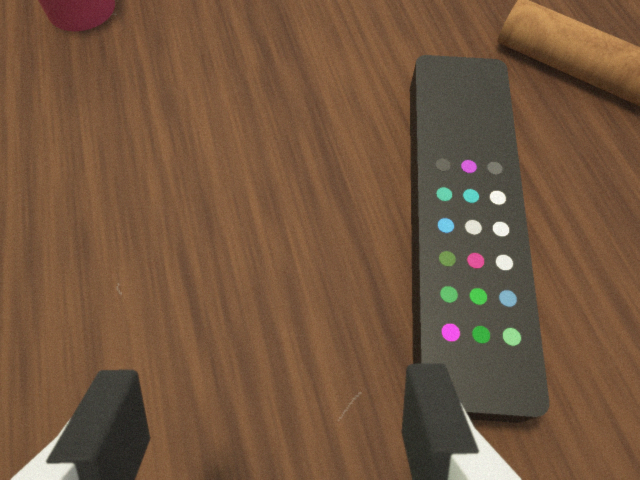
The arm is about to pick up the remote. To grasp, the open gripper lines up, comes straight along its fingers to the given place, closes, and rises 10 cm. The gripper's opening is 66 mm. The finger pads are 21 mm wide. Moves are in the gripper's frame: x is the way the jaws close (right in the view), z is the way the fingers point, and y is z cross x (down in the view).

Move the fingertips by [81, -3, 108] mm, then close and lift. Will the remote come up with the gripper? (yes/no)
yes

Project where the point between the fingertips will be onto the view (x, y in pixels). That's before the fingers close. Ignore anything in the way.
[467, 226]

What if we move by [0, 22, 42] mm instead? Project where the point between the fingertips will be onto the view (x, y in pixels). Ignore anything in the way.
[284, 368]
